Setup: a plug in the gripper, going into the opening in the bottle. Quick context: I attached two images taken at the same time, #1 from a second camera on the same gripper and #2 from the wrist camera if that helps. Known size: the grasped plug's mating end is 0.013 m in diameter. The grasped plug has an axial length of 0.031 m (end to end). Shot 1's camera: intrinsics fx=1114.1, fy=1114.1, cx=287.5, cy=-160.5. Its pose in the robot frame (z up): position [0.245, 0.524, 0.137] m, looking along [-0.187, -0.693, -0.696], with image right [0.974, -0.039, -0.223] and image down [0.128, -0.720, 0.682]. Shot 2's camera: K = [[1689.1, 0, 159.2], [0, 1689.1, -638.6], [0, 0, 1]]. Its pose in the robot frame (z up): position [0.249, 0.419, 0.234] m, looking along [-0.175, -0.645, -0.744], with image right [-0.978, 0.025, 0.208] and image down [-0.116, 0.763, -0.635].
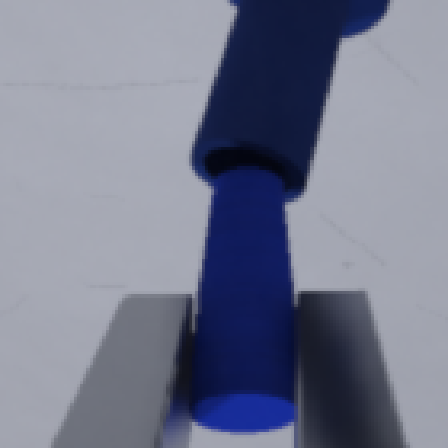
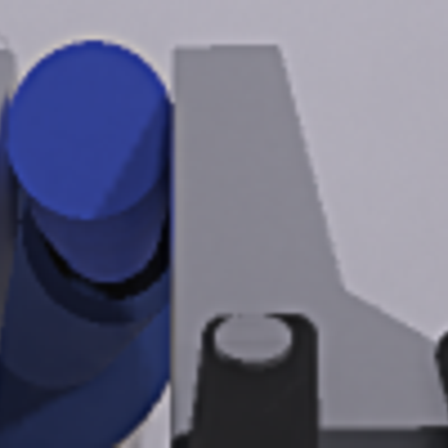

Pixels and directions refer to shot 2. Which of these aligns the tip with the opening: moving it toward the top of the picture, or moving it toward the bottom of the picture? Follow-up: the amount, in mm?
0.8 mm up

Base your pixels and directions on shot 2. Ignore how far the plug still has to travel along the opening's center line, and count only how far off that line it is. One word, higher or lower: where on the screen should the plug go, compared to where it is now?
higher

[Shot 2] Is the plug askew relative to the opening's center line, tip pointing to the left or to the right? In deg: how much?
13° right
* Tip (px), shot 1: (248, 185)
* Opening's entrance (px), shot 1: (247, 172)
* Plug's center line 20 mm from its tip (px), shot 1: (245, 325)
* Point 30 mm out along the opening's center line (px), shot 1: (189, 382)
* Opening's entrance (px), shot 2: (111, 222)
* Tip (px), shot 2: (108, 224)
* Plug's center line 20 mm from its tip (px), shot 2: (97, 164)
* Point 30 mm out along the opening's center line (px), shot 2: (178, 130)
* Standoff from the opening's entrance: 2.3 mm
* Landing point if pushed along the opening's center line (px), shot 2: (103, 230)
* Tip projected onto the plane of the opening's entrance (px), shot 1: (252, 170)

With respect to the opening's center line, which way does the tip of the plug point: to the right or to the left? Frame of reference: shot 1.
Left

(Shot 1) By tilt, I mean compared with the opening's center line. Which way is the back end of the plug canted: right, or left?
It's canted right.

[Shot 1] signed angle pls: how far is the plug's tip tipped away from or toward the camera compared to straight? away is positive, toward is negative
+2°

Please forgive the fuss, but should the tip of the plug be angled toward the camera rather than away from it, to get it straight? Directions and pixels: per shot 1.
Yes
